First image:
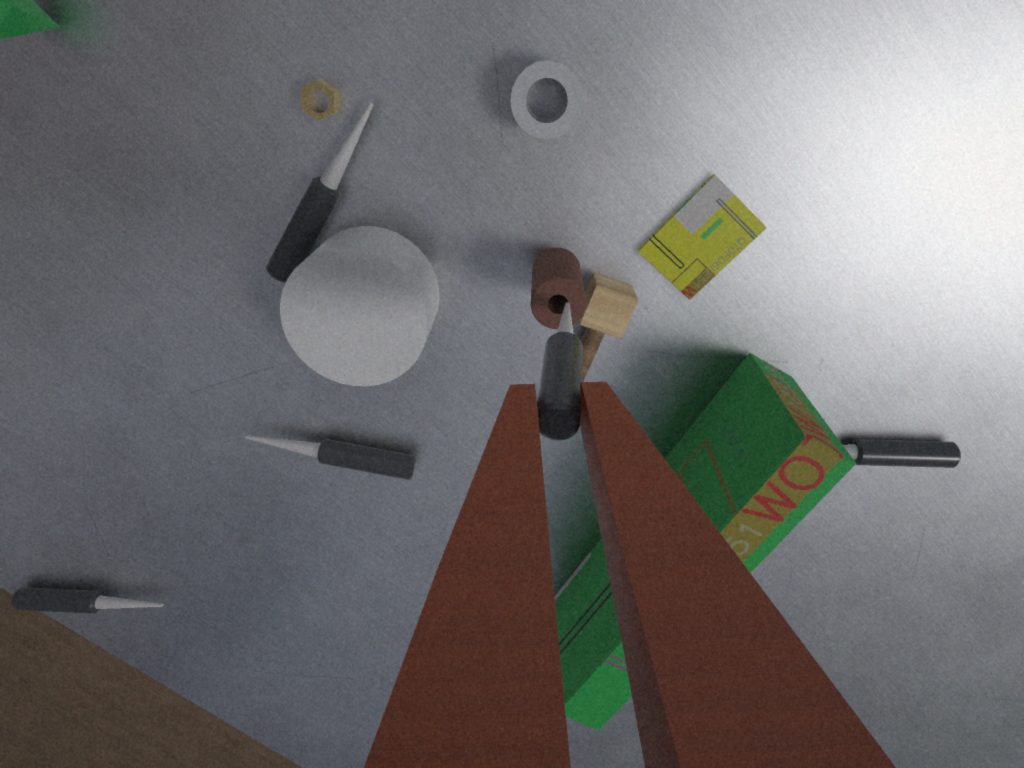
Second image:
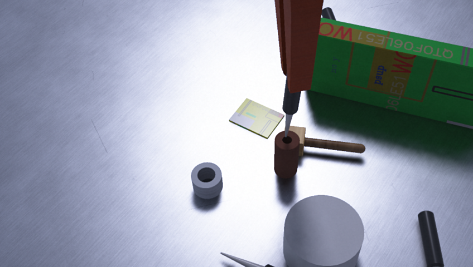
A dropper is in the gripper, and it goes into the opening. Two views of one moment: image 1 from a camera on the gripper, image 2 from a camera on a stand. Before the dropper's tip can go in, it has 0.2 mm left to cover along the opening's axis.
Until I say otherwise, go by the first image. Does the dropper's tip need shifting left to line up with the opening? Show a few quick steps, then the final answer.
Tip at (567, 304), opening at (558, 304)
Gap along the axis ≈ 0.2 mm
Pushed straight in, it lands at (567, 303)
Its miss has a component of 9.5 px right
Scale that way ≈ 3.53 px/mm
Offset = 9.5 / 3.53 = 2.7 mm
Final answer: yes
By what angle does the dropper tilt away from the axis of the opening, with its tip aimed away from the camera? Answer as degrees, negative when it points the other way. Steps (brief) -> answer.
Tip at (567, 304)
50 mm back along its center line: (559, 392)
If it were straight, that would be at (574, 383)
The difference has a component of 7.7 px away from the camera
At about 4.07 px/mm, that's 7.7 / 4.07 = 1.9 mm
Its tail end leans asin(1.9 / 50) = 2° that way, so its tip points towards the camera
Final answer: -2
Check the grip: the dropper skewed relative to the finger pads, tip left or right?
right
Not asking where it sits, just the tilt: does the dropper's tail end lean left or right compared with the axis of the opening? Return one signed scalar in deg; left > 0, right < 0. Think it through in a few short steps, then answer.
Tip at (567, 304)
50 mm back along its center line: (559, 392)
If it were straight, that would be at (574, 383)
The difference has a component of 15.2 px left
At about 4.59 px/mm, that's 15.2 / 4.59 = 3.3 mm
Its tail end leans asin(3.3 / 50) = 4° that way, so its tip points right
Final answer: +4
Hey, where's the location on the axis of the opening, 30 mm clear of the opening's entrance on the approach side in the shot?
(560, 346)
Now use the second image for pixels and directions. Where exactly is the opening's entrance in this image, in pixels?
(287, 139)
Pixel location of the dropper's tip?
(285, 136)
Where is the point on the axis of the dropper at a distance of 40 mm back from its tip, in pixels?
(292, 96)
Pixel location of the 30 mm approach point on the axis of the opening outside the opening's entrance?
(288, 108)
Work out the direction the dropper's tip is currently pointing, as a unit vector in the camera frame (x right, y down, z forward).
[-0.01, 0.57, 0.82]
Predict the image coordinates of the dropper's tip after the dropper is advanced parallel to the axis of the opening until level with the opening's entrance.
(285, 136)
